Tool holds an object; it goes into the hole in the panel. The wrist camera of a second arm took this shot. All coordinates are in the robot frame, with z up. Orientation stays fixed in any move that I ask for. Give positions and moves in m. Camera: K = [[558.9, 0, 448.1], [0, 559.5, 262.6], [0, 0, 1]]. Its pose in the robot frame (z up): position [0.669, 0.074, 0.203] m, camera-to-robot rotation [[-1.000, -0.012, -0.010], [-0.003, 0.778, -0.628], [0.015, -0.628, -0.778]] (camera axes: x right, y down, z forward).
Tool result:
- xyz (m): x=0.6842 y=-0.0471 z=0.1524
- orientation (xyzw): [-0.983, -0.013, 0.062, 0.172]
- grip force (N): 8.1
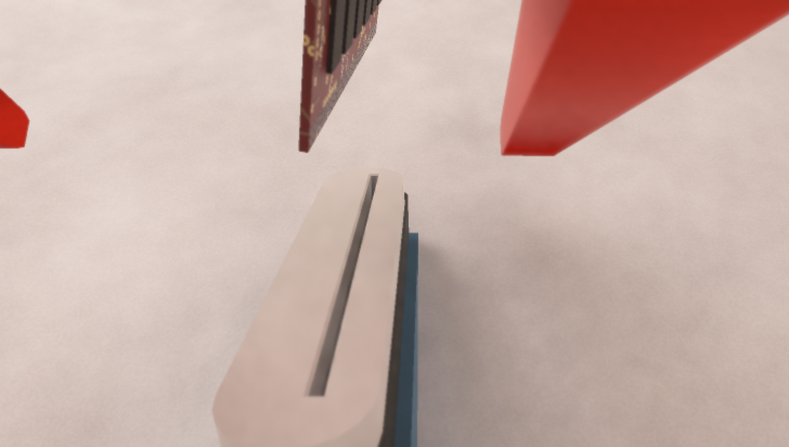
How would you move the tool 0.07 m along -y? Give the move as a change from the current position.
x=0.0000 y=-0.0700 z=0.0000
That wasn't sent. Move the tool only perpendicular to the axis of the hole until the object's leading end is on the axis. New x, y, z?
x=0.6806 y=-0.0203 z=0.1644
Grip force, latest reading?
8.1 N
